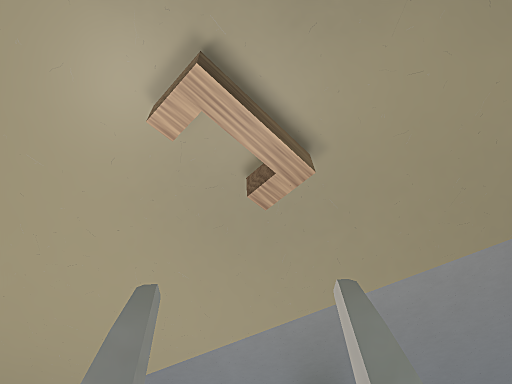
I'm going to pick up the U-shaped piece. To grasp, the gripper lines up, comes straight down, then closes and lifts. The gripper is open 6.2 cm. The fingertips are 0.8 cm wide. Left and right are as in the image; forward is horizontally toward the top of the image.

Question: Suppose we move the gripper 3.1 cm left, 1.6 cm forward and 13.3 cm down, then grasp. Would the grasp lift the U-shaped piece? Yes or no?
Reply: No

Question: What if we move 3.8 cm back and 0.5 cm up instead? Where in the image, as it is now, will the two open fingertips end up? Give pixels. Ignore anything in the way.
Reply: (174, 355) and (323, 349)

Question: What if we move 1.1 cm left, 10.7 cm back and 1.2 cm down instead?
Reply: (176, 383) and (283, 379)

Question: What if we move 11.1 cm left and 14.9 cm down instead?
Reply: (36, 113) and (127, 113)

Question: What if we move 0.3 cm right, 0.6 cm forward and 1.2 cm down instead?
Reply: (169, 250) and (336, 246)

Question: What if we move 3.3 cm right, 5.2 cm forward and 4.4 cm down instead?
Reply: (247, 94) and (415, 94)

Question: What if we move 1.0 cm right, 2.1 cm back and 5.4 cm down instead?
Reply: (204, 224) and (322, 222)

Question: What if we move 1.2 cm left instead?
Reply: (125, 291) and (302, 286)
